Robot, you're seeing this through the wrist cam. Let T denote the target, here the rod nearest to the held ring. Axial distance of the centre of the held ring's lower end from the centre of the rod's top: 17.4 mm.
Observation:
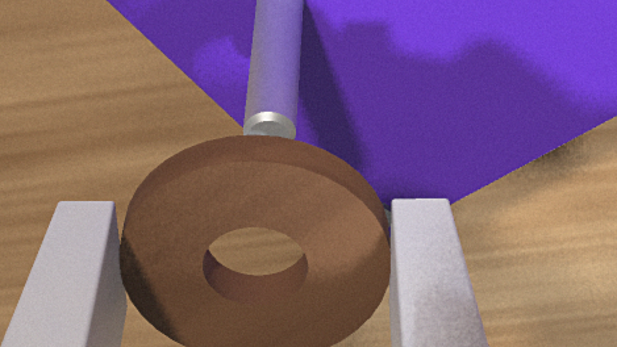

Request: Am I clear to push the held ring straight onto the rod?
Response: No. Swing the held ring's back end 3° away from the camera, pivoting on its leading end. Then guide it straight on.
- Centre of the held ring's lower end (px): [257, 237]
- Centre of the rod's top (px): [269, 136]
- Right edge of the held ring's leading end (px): [388, 245]
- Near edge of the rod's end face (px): [270, 120]
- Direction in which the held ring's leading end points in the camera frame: [0.00, -0.54, 0.84]
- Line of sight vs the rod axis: 41°
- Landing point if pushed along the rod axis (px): [266, 128]
